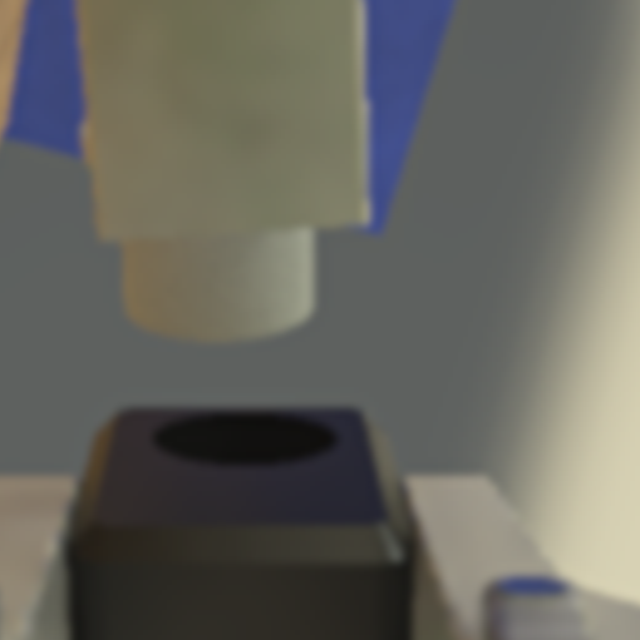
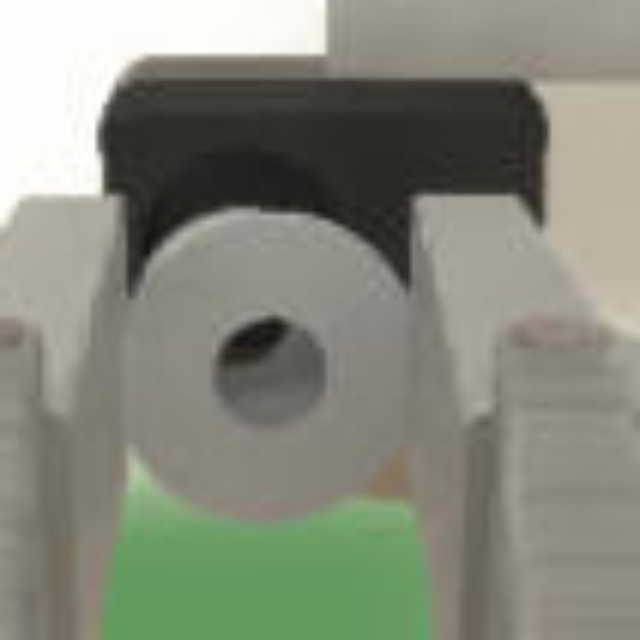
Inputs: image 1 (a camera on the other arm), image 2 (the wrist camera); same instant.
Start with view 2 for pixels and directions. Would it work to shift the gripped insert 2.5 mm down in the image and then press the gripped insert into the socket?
No. That move goes the wrong way. Tilt the gripped insert's rear end 9 degrees left, pivoting on its leading end. Move the gripped insert 2.5 mm up in the image. Then push it straight in.
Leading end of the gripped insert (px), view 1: (218, 304)
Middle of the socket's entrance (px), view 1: (245, 437)
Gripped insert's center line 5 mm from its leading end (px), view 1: (217, 251)
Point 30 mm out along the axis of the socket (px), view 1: (245, 105)
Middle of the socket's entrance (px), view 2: (242, 249)
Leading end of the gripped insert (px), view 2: (239, 315)
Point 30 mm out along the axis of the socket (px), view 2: (237, 345)
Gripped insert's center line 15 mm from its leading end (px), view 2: (268, 369)
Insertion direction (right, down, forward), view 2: [0.00, -0.29, 0.96]
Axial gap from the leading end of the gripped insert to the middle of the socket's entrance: 12.5 mm
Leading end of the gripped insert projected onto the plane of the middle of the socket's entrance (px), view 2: (241, 277)
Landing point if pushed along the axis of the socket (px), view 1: (219, 437)
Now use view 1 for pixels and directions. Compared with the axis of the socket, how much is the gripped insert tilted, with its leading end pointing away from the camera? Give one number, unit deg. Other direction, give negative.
9
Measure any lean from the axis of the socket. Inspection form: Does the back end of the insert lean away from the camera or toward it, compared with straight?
The back end leans 9° toward the camera.
